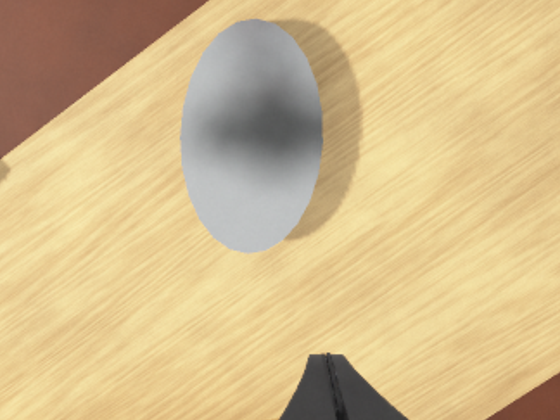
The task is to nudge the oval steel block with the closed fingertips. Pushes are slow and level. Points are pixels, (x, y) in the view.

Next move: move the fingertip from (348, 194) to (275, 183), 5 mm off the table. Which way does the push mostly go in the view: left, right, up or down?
left

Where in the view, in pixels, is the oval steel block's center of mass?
(252, 136)

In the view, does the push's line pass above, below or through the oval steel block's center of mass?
Below it

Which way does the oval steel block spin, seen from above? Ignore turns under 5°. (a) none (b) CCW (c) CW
c
